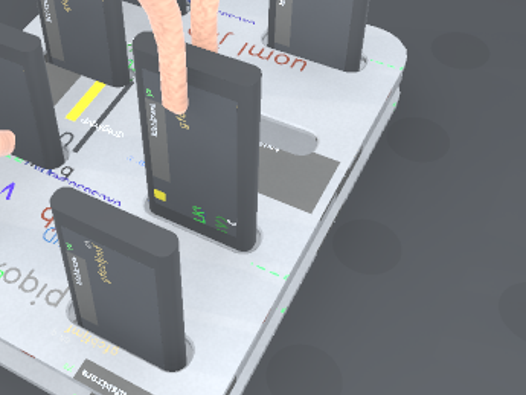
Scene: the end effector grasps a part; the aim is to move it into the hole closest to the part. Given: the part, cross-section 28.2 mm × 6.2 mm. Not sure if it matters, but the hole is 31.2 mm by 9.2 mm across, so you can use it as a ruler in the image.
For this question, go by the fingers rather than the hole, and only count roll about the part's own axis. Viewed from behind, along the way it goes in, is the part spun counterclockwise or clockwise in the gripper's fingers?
counterclockwise

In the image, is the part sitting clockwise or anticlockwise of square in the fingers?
anticlockwise

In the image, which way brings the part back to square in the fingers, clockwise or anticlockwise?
clockwise

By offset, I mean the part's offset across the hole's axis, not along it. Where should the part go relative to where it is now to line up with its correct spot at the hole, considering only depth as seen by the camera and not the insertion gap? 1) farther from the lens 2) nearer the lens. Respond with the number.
1
